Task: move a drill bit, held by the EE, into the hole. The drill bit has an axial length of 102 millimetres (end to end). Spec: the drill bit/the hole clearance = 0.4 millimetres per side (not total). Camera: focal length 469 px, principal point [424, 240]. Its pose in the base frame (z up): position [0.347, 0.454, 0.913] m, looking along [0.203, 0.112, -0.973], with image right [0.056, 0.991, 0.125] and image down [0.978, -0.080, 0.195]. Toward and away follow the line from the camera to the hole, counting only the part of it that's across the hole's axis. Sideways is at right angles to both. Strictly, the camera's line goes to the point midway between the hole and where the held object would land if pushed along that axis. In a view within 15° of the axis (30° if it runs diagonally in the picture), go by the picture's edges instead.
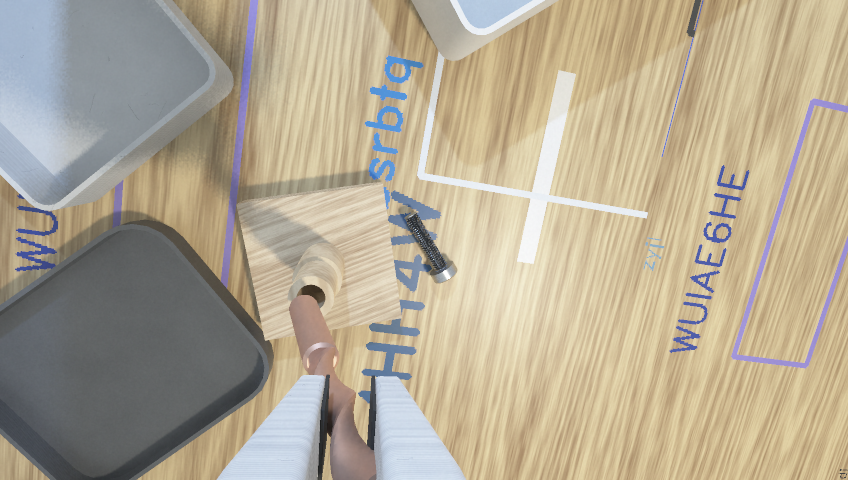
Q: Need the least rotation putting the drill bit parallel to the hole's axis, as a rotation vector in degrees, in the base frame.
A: [13, -2, 0]
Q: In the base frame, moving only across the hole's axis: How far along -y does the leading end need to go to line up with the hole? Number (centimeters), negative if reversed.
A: -0.16
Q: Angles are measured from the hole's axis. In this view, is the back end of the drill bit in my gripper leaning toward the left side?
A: No
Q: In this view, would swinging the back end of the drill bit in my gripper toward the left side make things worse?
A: No
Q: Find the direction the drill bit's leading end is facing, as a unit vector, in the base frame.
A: [-0.04, -0.23, -0.97]
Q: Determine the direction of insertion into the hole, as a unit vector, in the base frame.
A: [0.00, 0.00, -1.00]
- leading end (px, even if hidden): [303, 307]
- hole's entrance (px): [311, 298]
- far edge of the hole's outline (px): [306, 310]
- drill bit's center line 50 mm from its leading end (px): [323, 367]
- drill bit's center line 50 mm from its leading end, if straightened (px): [281, 366]
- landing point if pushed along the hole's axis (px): [306, 297]
